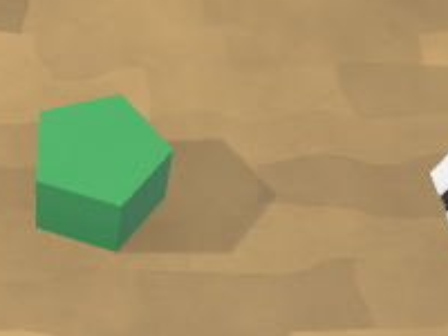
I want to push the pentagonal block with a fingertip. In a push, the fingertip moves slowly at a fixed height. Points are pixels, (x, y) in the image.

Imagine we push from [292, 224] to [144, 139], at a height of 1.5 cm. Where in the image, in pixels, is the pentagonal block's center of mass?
[96, 171]

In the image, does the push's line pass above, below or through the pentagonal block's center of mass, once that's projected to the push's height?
Above it

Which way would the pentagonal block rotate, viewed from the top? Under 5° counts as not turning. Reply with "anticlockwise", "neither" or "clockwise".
anticlockwise
